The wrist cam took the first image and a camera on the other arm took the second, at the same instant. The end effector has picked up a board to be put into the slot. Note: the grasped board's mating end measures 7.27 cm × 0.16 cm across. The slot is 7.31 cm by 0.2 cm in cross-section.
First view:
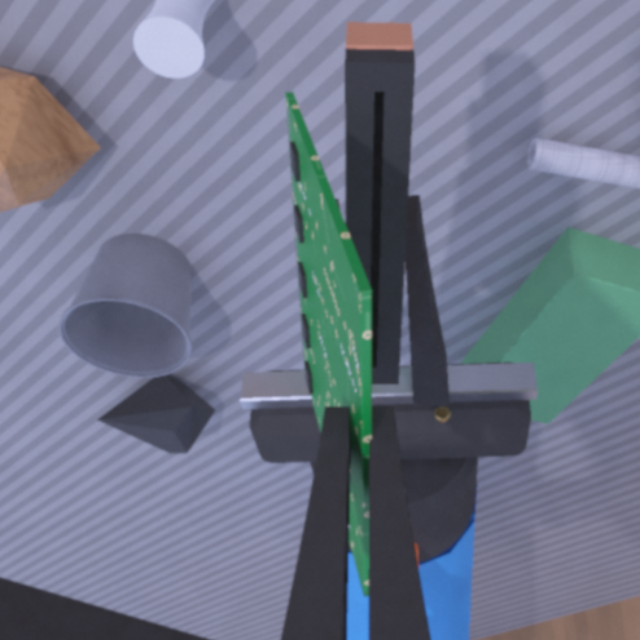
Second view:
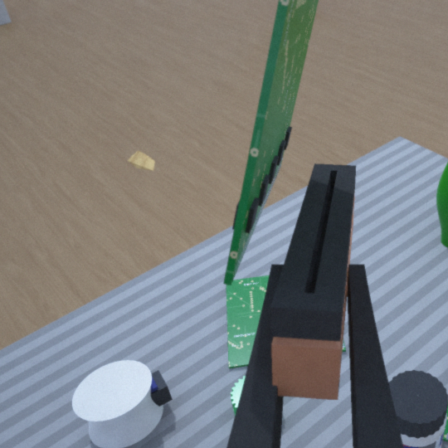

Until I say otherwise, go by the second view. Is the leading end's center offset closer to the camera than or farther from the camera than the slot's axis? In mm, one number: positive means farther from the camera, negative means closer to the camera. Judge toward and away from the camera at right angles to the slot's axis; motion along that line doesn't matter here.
2.4
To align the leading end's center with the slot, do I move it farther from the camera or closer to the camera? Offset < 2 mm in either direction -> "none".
Closer
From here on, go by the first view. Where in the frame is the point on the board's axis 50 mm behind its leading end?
(343, 393)
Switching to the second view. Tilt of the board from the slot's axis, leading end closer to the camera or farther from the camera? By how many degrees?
Farther, 1°
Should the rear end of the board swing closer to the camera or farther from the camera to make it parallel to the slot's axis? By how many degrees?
Farther, 1°
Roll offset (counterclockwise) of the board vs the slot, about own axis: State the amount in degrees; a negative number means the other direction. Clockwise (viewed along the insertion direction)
1
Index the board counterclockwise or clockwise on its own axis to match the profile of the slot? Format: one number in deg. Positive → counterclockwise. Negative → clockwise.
-1
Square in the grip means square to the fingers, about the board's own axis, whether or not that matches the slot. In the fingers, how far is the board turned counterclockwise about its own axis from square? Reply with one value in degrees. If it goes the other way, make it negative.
0
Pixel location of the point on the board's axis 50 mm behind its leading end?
(301, 11)
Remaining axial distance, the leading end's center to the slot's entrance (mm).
0.4 mm
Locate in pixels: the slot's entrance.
(324, 217)
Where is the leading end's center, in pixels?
(258, 212)
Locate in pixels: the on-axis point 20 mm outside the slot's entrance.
(326, 142)
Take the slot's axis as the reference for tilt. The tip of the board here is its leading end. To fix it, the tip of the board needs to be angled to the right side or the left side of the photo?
It needs to be angled to the right side.
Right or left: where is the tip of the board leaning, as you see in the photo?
left
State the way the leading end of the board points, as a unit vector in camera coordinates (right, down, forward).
[-0.25, 0.85, 0.46]
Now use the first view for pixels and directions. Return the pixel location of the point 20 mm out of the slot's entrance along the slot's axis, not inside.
(376, 299)
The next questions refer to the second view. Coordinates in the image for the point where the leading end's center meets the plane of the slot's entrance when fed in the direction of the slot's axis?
(258, 214)
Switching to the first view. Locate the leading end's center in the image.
(298, 246)
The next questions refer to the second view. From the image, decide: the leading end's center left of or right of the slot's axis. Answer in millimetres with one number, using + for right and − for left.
-17.1
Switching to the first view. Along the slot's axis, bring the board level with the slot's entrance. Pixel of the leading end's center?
(299, 245)
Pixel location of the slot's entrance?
(375, 246)
